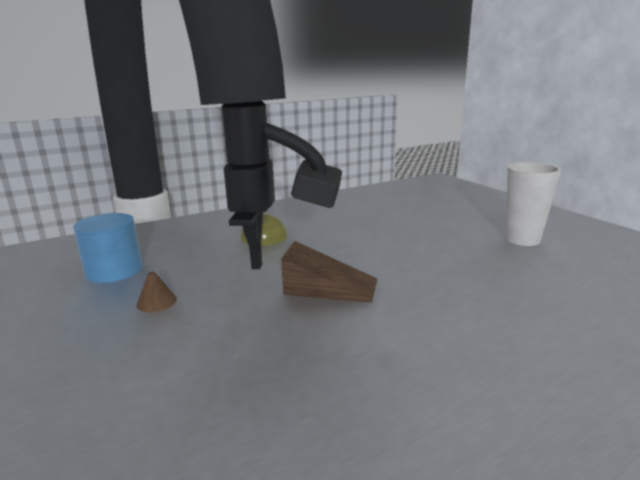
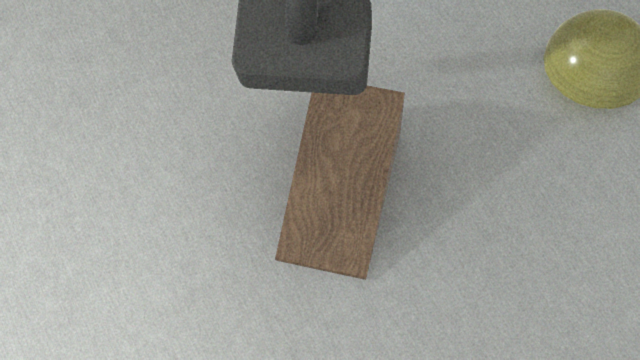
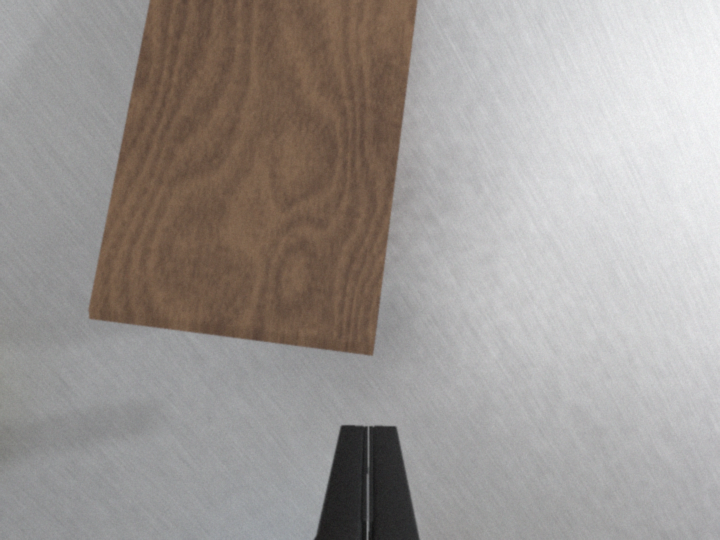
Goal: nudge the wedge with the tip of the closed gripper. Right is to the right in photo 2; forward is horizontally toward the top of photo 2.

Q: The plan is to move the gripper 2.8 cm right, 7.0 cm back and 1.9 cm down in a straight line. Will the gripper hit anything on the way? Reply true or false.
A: true
